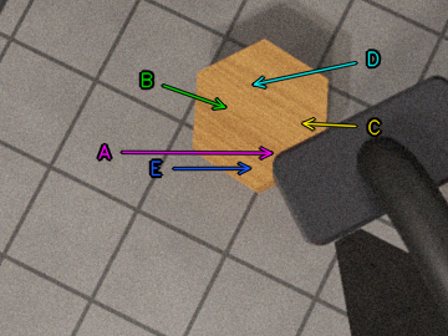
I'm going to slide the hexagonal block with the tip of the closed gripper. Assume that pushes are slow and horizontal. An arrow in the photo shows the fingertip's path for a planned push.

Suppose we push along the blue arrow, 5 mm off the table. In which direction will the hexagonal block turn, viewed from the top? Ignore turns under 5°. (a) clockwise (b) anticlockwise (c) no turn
b

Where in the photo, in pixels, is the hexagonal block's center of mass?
(261, 119)

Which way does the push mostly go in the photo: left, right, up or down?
right

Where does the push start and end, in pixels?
From (173, 168) to (249, 168)
